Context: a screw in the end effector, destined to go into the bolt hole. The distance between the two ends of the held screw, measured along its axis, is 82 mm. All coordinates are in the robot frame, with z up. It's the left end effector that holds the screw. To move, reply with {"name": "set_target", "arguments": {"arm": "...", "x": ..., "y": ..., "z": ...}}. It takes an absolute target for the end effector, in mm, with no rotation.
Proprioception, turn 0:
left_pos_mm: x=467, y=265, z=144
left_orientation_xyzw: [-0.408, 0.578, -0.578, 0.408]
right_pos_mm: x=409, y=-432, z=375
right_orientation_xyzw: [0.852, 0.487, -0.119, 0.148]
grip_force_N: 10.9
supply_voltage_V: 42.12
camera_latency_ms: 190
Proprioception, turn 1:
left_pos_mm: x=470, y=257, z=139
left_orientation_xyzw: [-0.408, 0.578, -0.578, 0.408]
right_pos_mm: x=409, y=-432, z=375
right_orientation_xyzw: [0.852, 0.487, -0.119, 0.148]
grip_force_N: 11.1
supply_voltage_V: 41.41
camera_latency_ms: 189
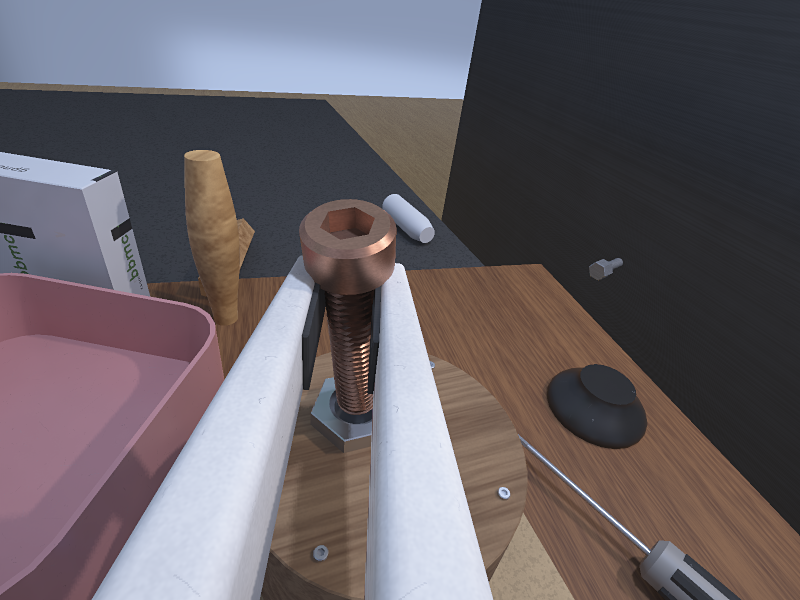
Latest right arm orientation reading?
[0.852, 0.487, -0.119, 0.148]
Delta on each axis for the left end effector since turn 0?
x=3, y=-8, z=-5
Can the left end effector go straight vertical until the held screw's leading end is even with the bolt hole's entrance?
{"name": "set_target", "arguments": {"arm": "left", "x": 470, "y": 257, "z": 138}}
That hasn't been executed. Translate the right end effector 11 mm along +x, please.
{"name": "set_target", "arguments": {"arm": "right", "x": 420, "y": -432, "z": 375}}
